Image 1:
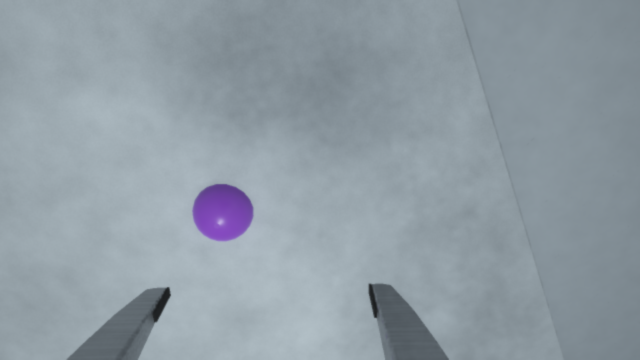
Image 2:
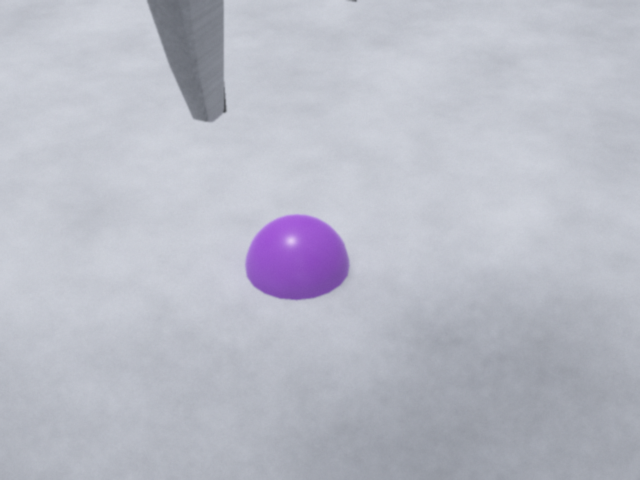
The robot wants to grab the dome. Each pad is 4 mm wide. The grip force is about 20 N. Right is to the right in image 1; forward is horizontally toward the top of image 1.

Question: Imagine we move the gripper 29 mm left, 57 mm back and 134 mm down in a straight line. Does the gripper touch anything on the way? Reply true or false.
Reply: true
